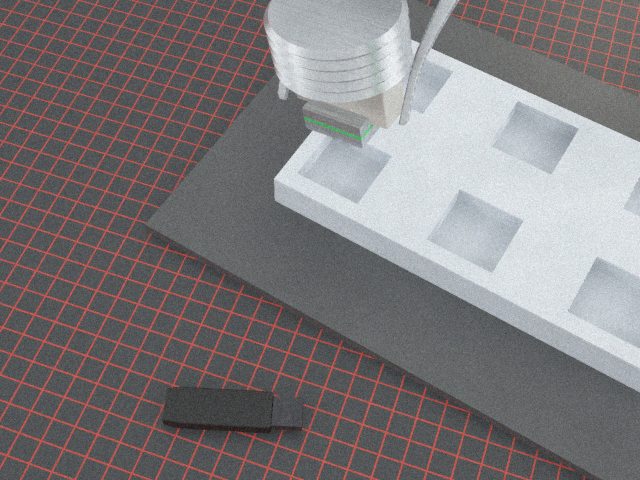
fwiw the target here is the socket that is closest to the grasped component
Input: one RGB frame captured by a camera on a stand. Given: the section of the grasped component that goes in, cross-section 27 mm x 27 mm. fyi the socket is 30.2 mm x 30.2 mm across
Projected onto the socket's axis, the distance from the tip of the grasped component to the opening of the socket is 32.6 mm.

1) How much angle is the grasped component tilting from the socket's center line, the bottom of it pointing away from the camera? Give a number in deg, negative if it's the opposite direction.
-6.2
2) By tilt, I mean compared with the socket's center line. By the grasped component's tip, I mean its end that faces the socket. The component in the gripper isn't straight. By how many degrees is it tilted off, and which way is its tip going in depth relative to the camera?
6.2°, tip toward the camera
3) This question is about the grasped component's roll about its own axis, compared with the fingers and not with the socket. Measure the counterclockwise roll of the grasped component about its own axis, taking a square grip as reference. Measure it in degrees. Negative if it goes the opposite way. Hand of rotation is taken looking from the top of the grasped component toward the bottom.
-18.9
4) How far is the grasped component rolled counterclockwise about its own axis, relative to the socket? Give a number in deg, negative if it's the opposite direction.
-2.0
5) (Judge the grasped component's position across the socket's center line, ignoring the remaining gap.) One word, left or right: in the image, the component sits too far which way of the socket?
right
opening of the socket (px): [344, 164]
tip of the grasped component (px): [352, 118]
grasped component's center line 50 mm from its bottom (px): [335, 18]
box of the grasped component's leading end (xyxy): [308, 89, 396, 148]
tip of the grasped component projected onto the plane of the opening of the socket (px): [349, 166]
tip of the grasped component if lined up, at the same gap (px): [348, 115]
